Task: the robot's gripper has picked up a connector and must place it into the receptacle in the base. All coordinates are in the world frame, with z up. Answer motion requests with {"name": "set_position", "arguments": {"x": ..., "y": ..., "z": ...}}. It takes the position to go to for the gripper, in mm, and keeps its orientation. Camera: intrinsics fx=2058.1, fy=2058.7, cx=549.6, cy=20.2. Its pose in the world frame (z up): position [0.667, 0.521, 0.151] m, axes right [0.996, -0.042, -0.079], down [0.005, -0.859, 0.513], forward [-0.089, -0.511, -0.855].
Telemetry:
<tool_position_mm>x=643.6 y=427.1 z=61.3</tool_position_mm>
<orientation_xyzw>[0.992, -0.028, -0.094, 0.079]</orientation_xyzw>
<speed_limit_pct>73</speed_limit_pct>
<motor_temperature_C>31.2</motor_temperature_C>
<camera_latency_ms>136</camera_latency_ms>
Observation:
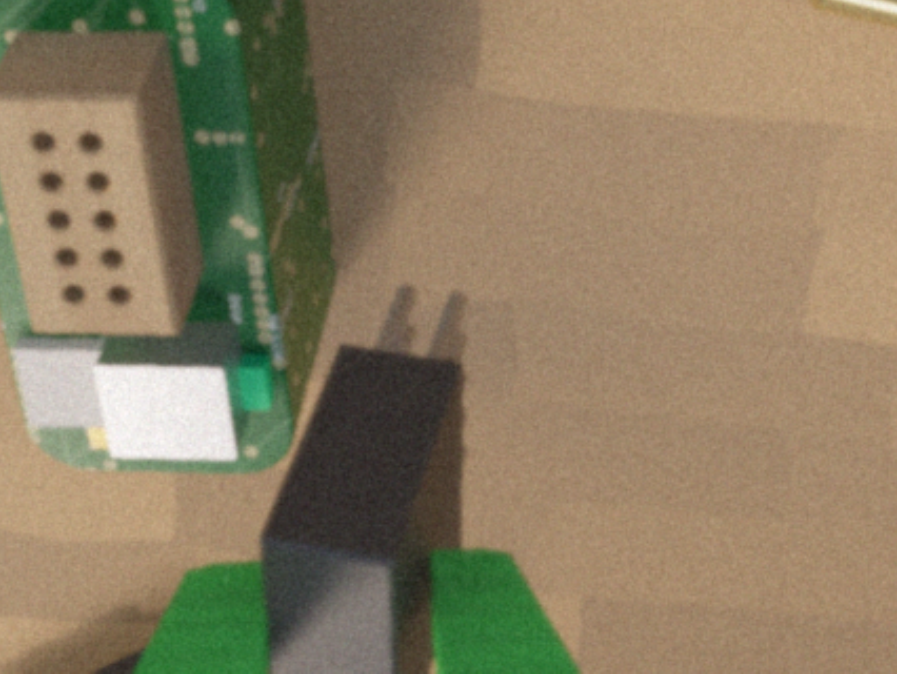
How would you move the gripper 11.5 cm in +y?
{"name": "set_position", "arguments": {"x": 643.6, "y": 542.1, "z": 61.3}}
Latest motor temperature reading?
31.2 C
